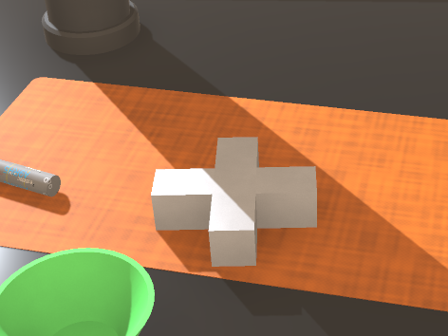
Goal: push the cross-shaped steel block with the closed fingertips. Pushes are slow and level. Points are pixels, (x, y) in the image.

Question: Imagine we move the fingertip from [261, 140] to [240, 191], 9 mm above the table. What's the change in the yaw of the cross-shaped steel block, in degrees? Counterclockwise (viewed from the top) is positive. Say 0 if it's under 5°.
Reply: 0
